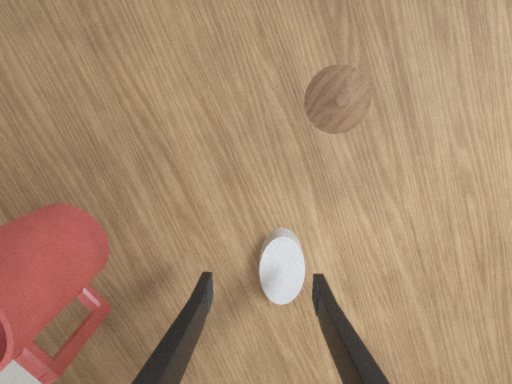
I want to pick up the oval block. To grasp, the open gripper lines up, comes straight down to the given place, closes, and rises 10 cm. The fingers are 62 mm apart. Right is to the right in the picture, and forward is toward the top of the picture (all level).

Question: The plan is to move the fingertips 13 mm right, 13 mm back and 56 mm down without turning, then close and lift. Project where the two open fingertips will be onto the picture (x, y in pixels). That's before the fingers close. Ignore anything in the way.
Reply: (240, 257) and (316, 258)

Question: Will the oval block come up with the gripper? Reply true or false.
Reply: true

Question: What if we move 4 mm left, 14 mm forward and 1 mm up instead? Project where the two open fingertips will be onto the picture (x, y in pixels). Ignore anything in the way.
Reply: (205, 266) and (307, 267)

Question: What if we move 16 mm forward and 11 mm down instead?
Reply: (214, 252) and (311, 254)

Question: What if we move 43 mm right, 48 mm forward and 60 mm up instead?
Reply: (293, 270) and (460, 272)

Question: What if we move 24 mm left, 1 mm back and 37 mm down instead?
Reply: (190, 255) and (272, 256)
